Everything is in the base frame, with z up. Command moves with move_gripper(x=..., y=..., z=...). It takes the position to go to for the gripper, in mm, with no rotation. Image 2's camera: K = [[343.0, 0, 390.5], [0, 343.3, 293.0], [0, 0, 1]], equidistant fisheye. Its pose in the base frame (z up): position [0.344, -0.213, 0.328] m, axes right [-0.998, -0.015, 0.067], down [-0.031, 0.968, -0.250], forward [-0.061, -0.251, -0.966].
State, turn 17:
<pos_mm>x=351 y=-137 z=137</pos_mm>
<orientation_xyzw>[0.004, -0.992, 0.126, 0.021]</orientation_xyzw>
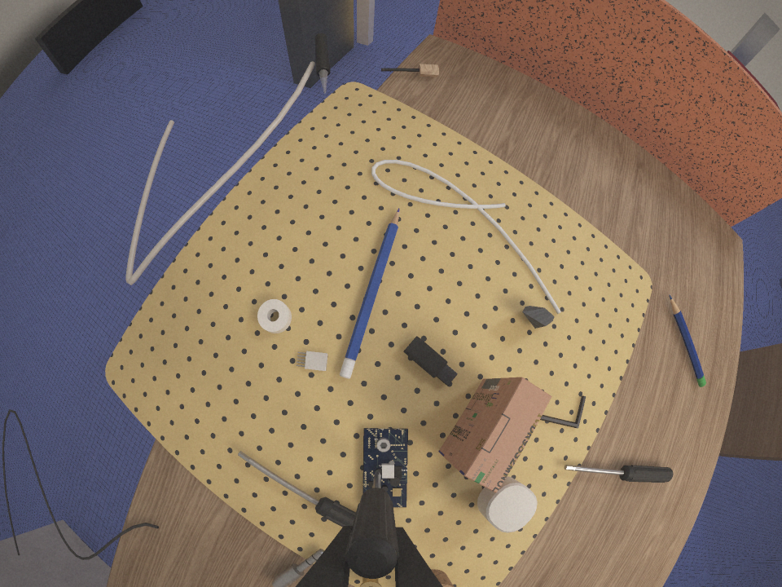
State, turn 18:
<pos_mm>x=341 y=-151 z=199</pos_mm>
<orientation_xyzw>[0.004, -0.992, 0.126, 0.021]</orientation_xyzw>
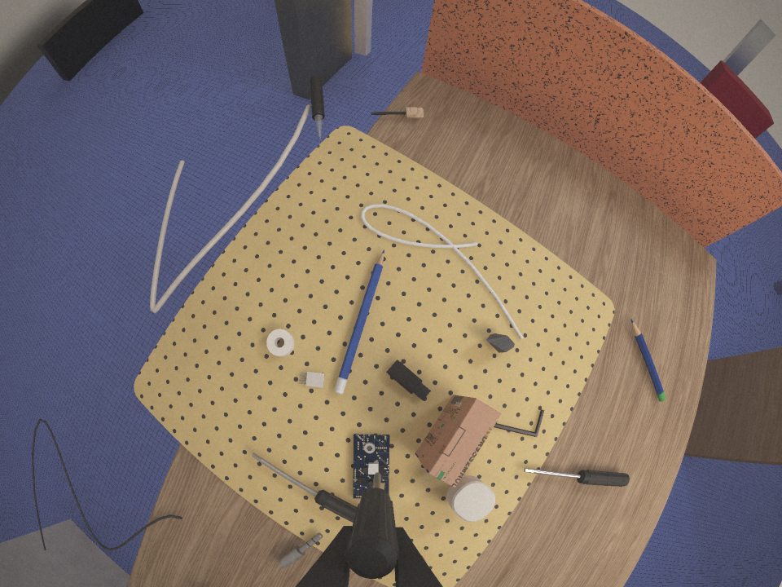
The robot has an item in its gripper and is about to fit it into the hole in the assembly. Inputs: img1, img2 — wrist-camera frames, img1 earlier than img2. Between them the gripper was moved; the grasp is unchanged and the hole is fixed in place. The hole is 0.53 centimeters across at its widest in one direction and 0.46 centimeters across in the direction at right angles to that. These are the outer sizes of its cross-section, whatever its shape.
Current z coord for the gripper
199 mm
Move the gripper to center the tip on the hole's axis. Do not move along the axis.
move_gripper(x=346, y=-157, z=199)
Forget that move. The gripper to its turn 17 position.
move_gripper(x=351, y=-137, z=137)
